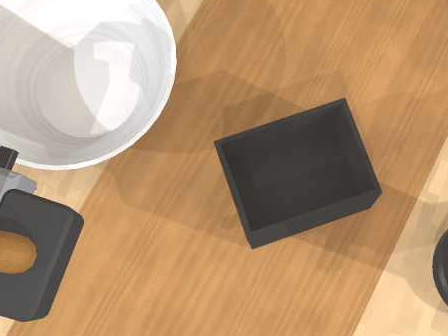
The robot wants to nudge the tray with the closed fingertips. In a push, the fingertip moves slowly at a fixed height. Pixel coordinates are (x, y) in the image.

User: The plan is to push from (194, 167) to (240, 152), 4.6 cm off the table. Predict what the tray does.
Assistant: It slides, and turns clockwise by about 10° (seen from above).
